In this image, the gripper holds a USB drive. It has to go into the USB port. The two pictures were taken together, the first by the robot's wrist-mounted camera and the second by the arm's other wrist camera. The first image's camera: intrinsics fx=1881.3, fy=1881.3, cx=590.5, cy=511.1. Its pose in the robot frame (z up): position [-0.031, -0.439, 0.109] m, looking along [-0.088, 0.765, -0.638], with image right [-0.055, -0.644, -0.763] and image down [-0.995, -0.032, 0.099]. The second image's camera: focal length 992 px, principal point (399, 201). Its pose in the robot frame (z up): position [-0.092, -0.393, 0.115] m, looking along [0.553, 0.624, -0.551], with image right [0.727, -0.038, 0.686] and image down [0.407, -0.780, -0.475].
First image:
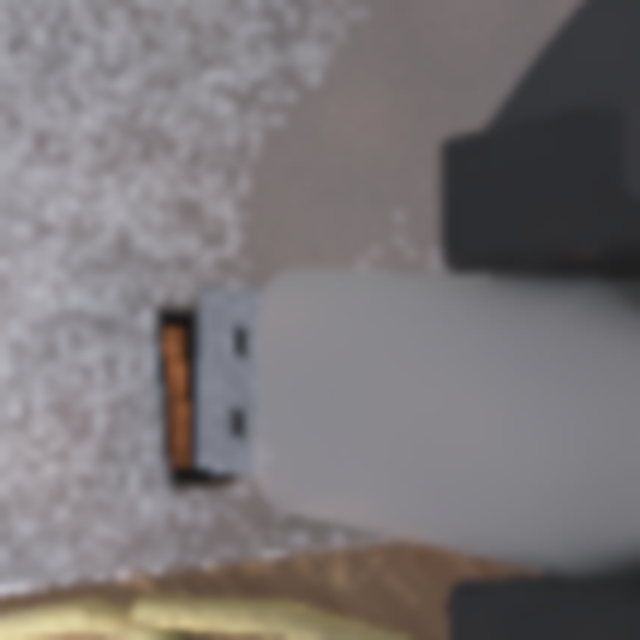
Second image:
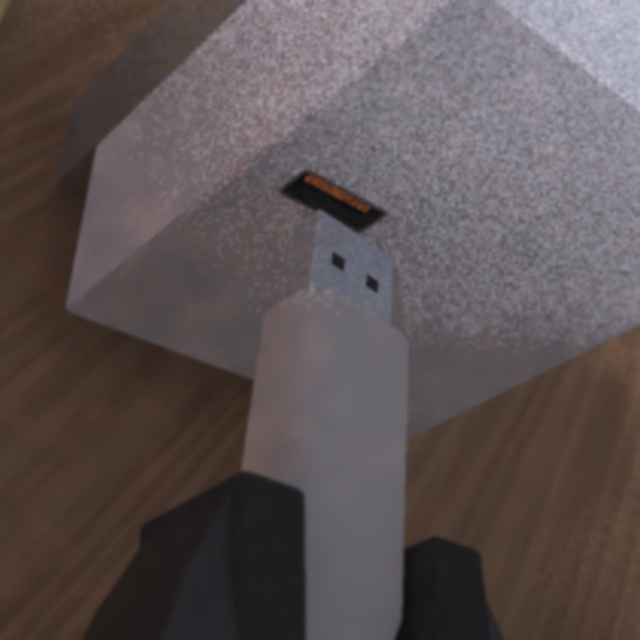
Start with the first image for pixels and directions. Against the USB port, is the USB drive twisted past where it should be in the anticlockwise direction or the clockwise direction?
clockwise
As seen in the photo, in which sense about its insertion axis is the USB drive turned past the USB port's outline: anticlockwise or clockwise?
clockwise
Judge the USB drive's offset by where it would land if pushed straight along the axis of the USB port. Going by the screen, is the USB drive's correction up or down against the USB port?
The correction is down on the screen.
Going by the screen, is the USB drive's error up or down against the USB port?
The error is up on the screen.
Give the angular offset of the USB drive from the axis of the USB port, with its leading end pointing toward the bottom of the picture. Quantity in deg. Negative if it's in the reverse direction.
-6
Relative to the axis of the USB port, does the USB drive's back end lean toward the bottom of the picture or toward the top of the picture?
down
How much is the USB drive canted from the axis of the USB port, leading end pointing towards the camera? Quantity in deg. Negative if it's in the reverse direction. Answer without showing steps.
0
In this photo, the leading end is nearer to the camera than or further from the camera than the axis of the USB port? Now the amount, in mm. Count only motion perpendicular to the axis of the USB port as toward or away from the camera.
0 mm
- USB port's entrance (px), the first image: (194, 397)
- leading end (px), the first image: (226, 377)
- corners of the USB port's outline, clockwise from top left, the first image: (157, 310), (218, 308), (231, 480), (171, 486)
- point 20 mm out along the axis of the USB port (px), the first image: (349, 389)
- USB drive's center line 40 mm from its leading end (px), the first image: (610, 428)
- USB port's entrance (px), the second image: (333, 202)
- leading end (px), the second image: (344, 241)
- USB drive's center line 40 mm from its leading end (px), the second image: (315, 589)
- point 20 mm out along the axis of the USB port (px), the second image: (334, 350)
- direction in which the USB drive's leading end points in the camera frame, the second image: [0.03, -0.74, 0.67]
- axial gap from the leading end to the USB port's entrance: 5 mm
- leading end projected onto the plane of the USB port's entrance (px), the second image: (344, 205)
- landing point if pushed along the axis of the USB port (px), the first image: (188, 379)
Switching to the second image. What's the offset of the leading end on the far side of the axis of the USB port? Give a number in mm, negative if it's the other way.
0
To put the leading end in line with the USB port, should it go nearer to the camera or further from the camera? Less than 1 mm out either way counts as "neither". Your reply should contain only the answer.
neither
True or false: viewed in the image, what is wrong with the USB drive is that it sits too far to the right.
True
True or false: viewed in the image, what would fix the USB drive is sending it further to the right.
False
